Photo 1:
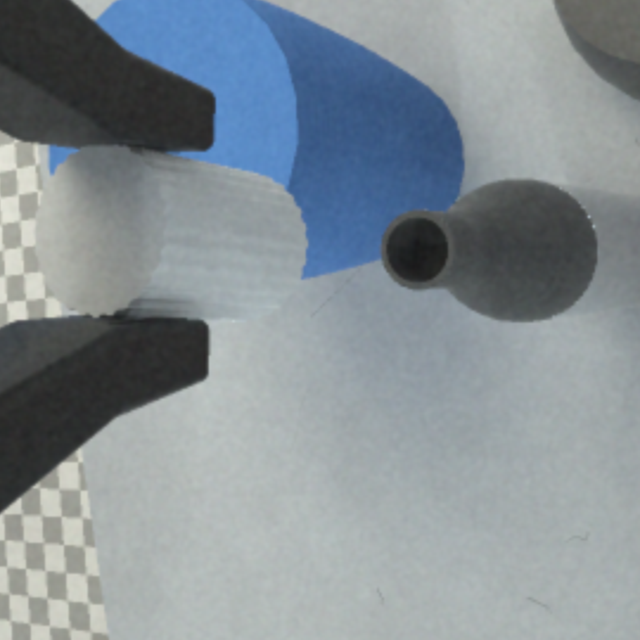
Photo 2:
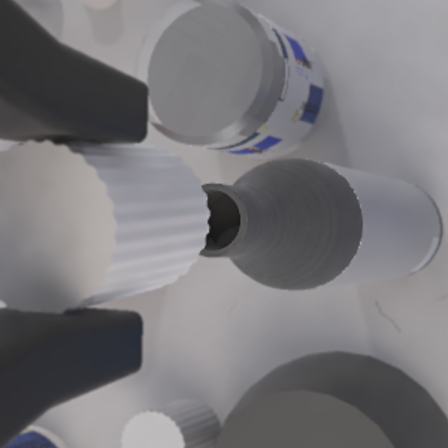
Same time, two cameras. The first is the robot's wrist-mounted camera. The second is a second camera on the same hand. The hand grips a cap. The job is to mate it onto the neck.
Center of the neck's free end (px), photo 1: [416, 249]
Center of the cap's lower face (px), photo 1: [242, 246]
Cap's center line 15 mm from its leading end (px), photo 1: [167, 237]
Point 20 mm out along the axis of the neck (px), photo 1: [353, 249]
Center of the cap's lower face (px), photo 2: [140, 216]
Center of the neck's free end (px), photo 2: [211, 220]
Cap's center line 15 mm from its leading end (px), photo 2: [88, 222]
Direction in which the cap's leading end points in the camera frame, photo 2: [0.45, -0.05, 0.89]
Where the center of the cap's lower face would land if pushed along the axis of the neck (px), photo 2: [244, 221]
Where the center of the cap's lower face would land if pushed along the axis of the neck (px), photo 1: [382, 248]
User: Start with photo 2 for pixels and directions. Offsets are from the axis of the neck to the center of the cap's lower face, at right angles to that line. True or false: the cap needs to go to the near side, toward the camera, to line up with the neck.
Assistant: False
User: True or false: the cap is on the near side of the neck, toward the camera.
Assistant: True
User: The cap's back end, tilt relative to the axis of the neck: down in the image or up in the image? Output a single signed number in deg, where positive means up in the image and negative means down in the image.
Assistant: -4
